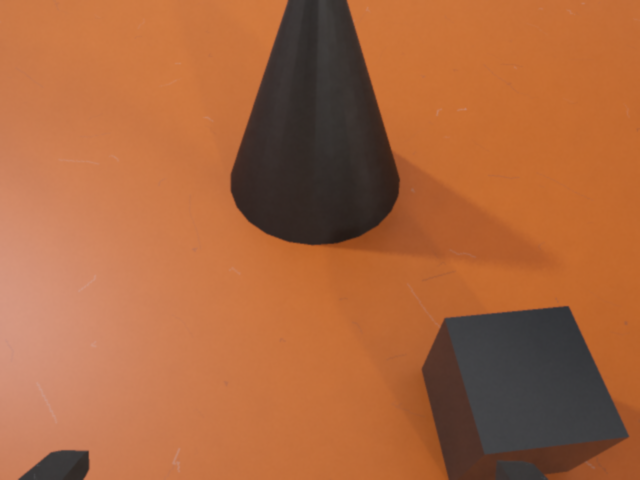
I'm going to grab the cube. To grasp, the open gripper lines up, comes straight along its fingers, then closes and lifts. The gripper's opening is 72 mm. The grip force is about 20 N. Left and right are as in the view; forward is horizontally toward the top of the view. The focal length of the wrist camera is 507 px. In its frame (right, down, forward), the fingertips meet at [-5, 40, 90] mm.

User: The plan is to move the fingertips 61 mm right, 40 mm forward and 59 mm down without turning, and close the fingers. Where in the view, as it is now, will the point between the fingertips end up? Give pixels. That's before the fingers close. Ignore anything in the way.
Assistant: [491, 376]

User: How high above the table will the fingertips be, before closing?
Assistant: 13 mm

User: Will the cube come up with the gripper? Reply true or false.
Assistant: true
